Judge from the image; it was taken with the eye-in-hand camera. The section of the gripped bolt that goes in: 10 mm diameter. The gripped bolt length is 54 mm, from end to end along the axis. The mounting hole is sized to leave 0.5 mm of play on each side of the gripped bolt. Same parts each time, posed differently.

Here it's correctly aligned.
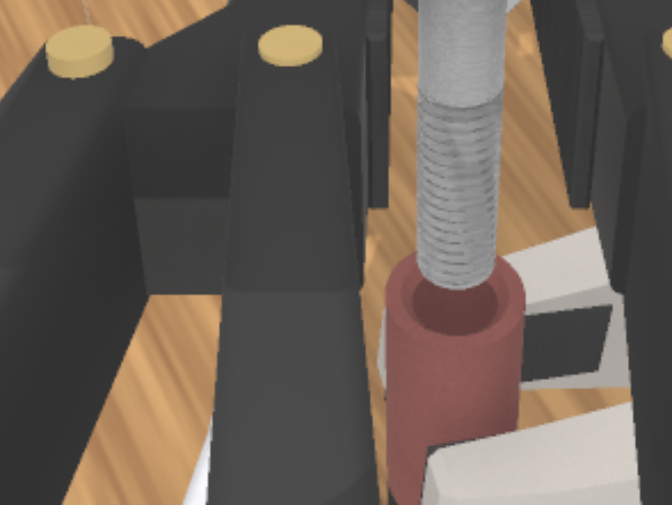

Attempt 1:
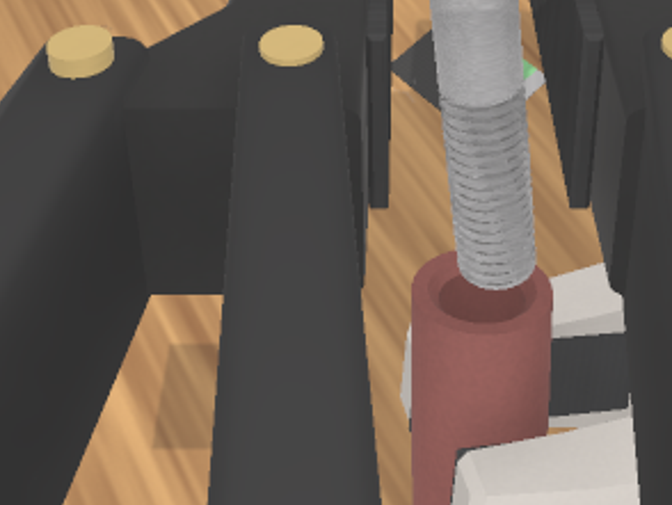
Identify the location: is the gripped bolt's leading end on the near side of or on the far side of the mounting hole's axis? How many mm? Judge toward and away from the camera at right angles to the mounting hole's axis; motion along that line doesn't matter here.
Near side, 1 mm

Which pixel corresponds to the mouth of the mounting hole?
(482, 288)

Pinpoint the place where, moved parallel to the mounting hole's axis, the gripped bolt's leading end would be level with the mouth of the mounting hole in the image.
(496, 293)

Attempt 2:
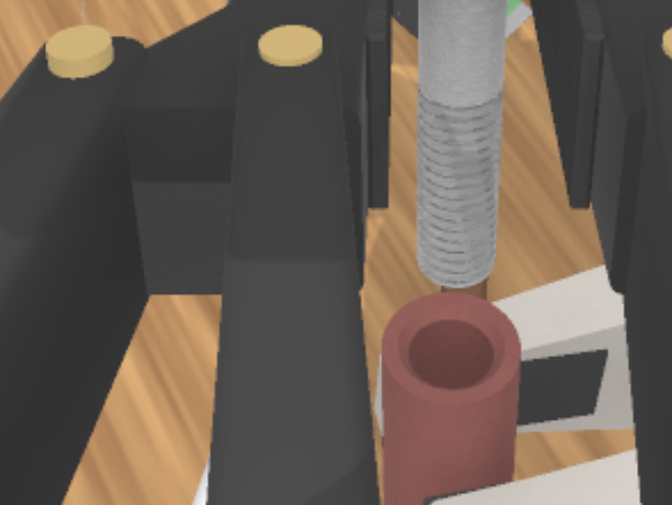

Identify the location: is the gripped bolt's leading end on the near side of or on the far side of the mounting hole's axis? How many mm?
Far side, 2 mm

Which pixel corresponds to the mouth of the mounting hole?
(451, 345)

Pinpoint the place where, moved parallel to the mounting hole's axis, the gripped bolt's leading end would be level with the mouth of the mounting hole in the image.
(454, 330)

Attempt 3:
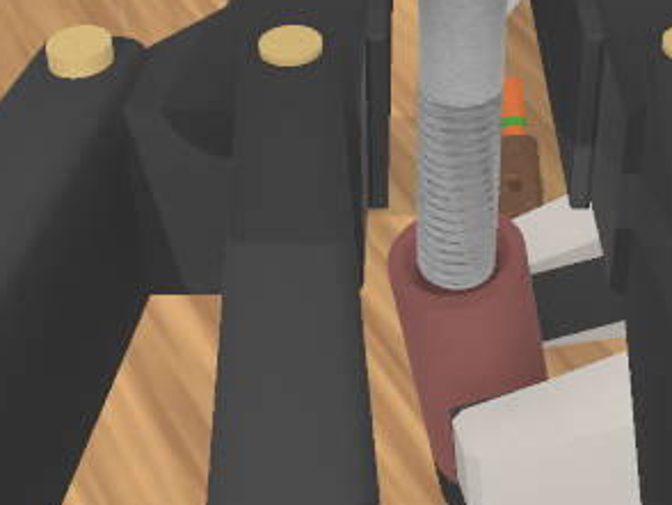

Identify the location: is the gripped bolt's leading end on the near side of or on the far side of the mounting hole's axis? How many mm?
Near side, 2 mm

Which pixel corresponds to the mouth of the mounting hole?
(455, 254)

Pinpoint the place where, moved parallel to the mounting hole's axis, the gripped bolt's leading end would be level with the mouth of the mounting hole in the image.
(457, 267)

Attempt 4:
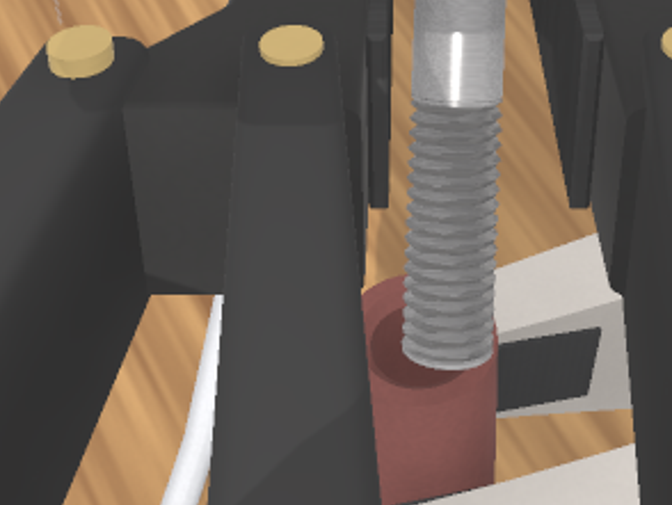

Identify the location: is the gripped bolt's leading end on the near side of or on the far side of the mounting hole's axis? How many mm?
Near side, 5 mm

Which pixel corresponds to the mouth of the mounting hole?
(418, 335)

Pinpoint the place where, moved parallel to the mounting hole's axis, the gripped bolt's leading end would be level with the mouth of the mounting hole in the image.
(447, 374)

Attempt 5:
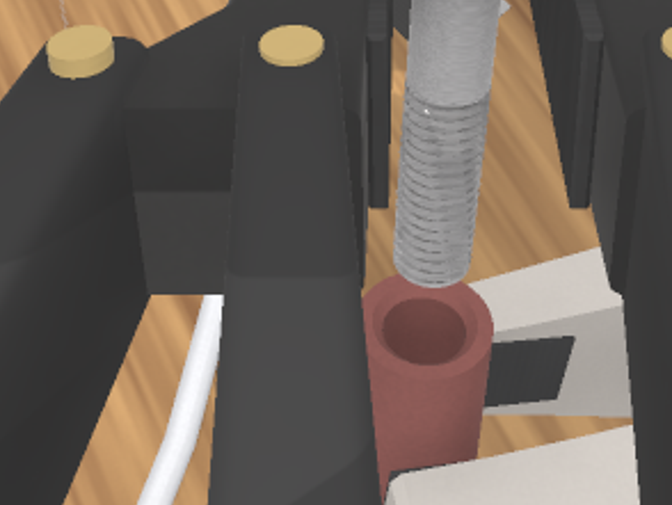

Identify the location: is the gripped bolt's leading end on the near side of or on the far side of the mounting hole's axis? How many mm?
0 mm

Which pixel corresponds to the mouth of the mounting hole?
(424, 322)

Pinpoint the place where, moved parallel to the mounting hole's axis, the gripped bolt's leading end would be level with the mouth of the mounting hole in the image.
(425, 324)

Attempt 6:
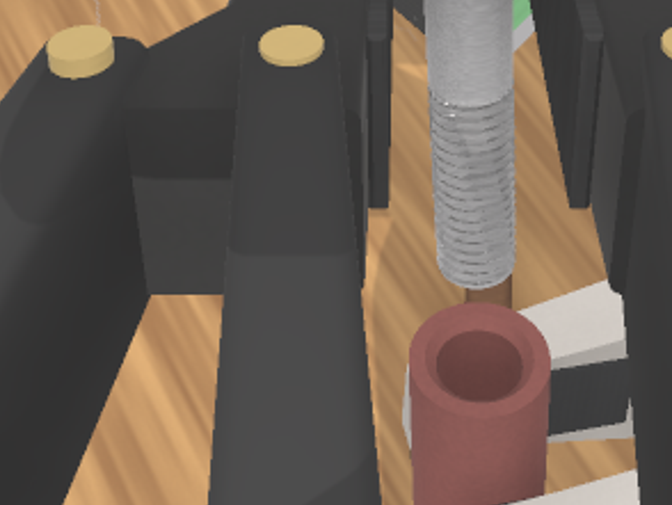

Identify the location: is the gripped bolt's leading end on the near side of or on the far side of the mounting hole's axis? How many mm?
Far side, 4 mm

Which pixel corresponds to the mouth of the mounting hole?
(479, 356)

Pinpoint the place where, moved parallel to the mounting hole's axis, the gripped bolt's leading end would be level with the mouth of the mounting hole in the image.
(475, 328)

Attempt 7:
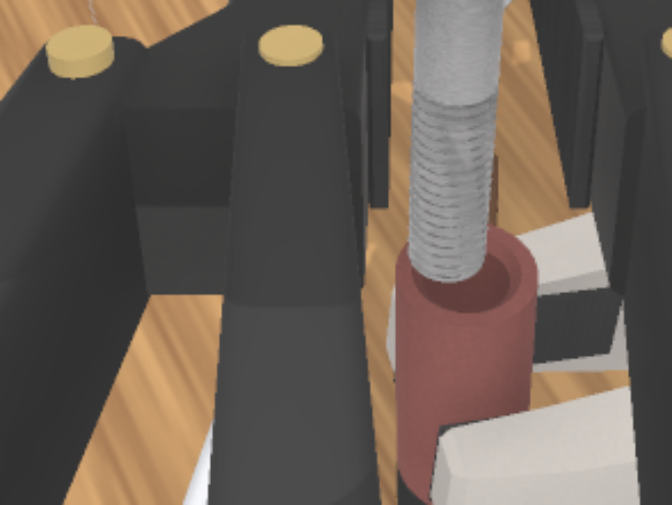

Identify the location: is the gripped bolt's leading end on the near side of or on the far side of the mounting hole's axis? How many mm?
Far side, 2 mm

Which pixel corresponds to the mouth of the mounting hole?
(466, 270)

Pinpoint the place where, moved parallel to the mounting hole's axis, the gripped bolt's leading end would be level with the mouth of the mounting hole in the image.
(446, 260)
